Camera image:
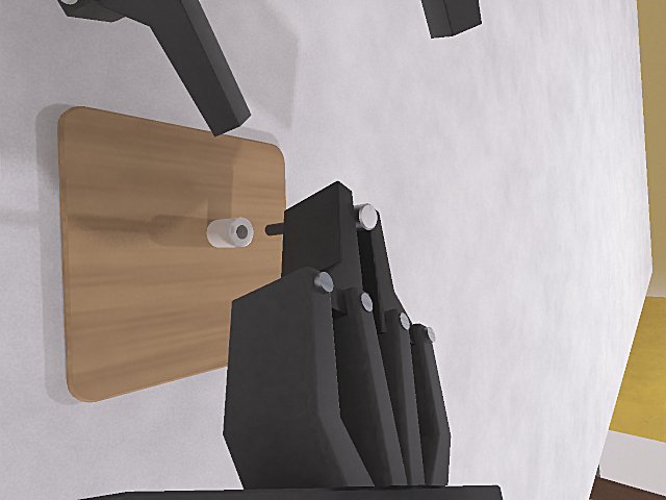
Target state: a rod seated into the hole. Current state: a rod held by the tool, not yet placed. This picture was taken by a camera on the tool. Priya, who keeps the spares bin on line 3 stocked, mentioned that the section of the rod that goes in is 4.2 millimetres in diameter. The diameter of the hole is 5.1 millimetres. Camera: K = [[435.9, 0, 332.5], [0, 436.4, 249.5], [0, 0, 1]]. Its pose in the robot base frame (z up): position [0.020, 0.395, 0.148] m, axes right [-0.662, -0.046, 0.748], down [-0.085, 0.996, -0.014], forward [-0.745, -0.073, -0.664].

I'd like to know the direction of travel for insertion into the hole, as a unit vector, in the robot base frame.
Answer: [0.00, 0.00, -1.00]
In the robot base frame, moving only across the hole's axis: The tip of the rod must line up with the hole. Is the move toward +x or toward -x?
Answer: +x
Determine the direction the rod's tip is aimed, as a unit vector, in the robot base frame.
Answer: [-0.09, 0.03, -1.00]
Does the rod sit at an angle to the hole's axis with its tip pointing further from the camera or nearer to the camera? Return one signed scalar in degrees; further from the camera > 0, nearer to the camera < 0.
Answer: +5
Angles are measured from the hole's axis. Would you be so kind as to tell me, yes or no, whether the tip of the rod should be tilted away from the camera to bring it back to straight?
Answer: No
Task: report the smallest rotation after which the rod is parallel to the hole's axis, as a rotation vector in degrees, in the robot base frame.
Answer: [-1, -5, 0]
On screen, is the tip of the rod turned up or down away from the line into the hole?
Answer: down
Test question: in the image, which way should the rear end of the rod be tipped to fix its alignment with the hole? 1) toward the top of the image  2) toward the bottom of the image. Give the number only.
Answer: 2
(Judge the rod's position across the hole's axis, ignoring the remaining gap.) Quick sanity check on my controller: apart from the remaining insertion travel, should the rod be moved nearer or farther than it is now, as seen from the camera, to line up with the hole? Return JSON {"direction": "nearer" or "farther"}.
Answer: {"direction": "nearer"}
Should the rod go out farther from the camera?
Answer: No
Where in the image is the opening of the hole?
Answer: x=242, y=232
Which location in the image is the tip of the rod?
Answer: x=268, y=230
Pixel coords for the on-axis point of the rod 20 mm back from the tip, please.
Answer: x=303, y=225
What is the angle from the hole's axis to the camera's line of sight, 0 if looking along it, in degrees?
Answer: 37°
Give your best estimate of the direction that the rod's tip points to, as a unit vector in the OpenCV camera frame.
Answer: [-0.69, 0.05, 0.73]
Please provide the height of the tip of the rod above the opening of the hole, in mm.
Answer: 7.0 mm
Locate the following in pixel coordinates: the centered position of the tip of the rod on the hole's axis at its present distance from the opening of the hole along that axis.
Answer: x=254, y=231
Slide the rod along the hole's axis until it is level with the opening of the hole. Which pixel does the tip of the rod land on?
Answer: x=256, y=231
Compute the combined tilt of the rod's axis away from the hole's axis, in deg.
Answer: 5°
